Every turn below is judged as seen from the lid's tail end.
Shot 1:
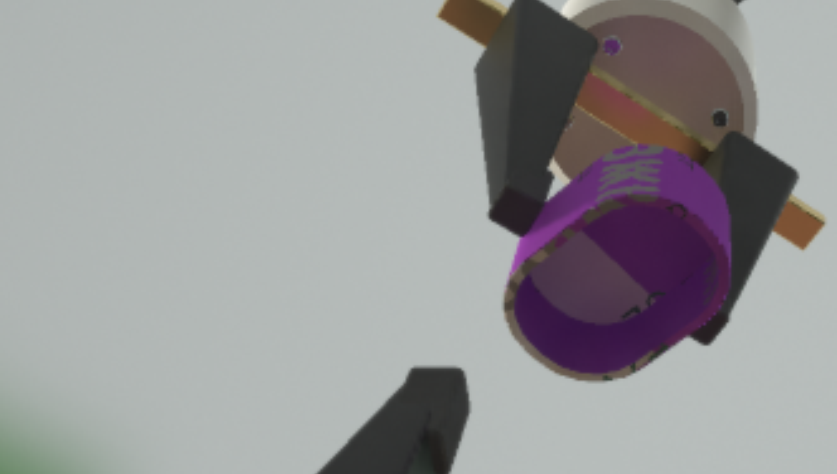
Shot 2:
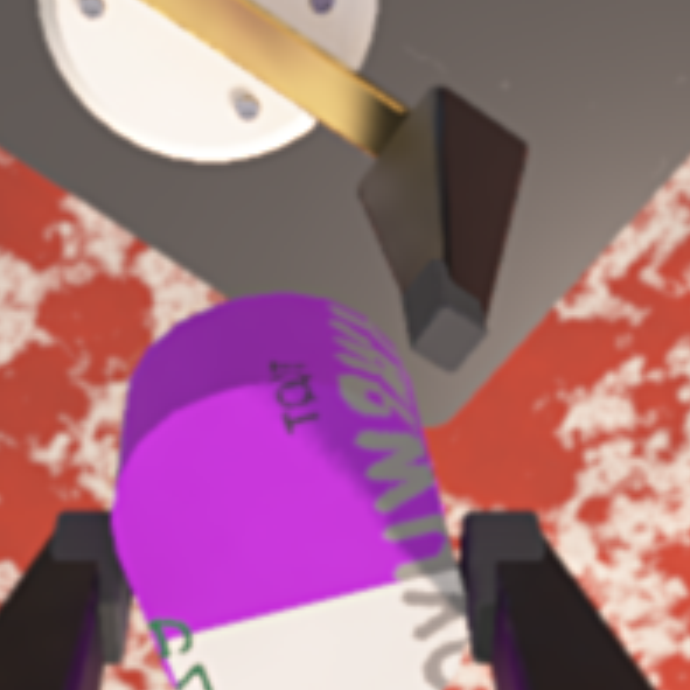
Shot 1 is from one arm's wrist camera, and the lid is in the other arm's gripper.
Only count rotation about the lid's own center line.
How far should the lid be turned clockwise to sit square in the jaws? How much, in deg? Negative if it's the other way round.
15
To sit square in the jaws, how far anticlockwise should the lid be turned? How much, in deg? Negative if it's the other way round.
-15
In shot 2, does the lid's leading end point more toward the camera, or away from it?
away
